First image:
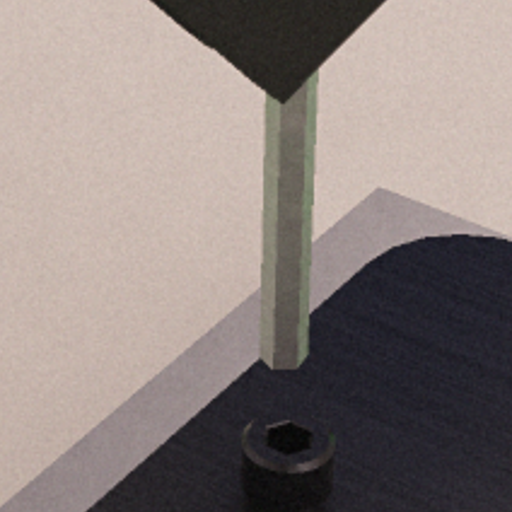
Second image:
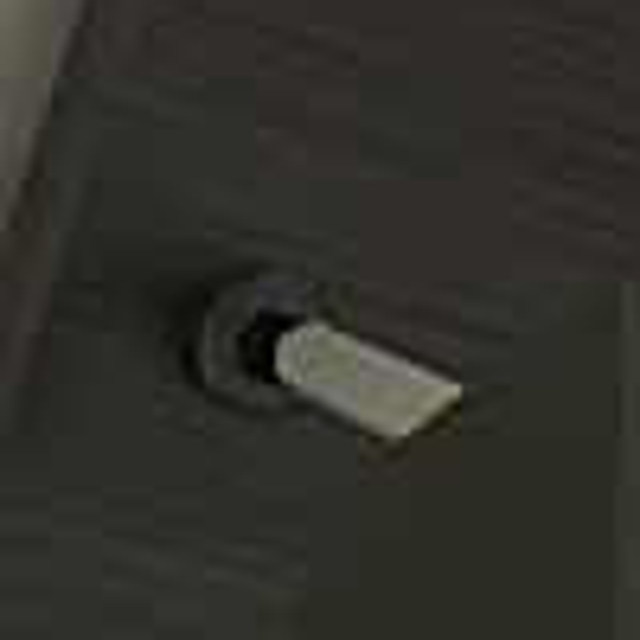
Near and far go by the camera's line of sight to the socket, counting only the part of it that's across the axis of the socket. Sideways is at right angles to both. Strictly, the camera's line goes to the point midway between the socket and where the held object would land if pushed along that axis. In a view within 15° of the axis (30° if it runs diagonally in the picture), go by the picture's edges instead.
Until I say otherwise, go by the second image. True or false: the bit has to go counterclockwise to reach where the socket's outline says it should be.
True.
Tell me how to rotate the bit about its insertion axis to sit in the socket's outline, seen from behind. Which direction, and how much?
Counterclockwise, 21 degrees
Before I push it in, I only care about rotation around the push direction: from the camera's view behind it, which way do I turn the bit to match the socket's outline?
Counterclockwise
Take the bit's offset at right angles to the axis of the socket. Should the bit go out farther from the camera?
Yes
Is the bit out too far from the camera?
No
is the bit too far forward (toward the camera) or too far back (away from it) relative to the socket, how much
too far forward, 1.0 mm
